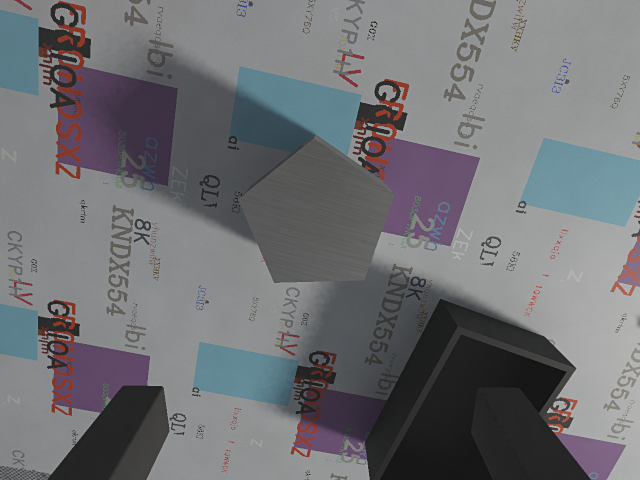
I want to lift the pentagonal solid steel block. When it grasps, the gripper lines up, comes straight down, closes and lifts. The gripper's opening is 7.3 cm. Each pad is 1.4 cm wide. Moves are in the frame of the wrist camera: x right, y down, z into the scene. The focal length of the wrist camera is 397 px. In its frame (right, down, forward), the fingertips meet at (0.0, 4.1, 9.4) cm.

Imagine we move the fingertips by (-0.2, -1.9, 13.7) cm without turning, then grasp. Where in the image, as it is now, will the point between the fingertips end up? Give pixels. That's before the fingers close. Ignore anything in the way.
(316, 276)

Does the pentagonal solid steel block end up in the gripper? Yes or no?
No

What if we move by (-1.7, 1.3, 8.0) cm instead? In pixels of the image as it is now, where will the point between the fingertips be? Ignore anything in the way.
(282, 362)

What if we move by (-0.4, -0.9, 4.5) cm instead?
(309, 330)
